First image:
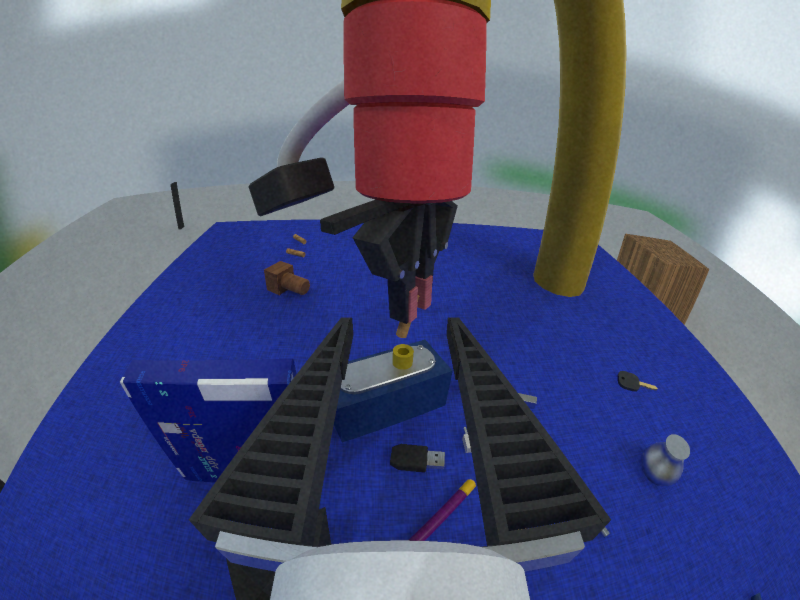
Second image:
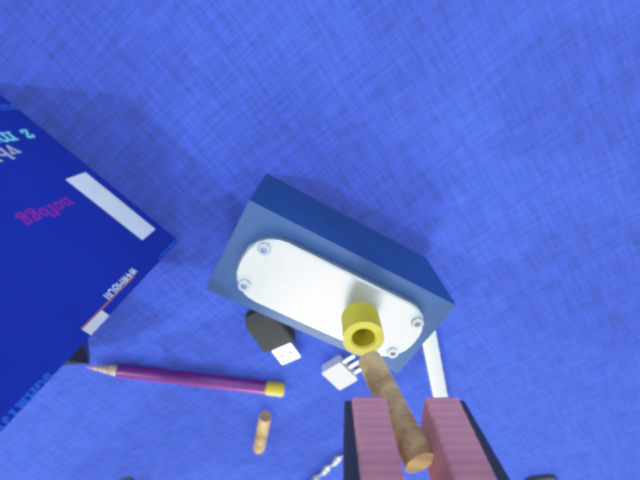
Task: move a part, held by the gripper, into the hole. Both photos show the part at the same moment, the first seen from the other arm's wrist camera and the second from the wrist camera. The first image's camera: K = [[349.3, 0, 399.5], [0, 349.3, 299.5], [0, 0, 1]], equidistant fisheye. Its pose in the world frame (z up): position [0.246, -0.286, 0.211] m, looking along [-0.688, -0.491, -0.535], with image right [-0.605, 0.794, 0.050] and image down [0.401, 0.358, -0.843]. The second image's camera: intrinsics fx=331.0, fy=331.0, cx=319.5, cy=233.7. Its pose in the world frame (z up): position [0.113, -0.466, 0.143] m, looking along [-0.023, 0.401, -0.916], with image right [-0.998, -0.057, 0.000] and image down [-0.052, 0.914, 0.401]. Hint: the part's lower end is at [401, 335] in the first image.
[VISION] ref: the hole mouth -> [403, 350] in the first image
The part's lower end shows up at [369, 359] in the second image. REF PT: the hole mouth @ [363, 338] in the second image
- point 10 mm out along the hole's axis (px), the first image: [404, 339]
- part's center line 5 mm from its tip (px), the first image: [403, 328]
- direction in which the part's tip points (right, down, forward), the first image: [-0.26, 0.89, 0.37]
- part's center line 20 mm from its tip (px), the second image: [399, 421]
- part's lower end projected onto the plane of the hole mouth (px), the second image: [364, 332]
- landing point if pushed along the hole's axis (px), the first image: [400, 349]
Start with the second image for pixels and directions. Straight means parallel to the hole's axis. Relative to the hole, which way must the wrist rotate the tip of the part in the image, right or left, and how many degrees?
Right, 14 degrees
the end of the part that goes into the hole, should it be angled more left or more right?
right
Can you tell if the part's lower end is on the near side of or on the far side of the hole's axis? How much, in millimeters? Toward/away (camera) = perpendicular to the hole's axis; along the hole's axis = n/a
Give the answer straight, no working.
2.6 mm to the near side
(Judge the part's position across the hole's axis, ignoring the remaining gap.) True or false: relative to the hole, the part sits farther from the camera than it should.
False
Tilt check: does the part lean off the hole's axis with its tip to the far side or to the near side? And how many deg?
8° to the near side
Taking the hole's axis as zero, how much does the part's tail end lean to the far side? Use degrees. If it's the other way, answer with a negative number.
8
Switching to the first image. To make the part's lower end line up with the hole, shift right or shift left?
right
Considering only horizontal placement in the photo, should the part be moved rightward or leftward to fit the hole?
It should be moved rightward.
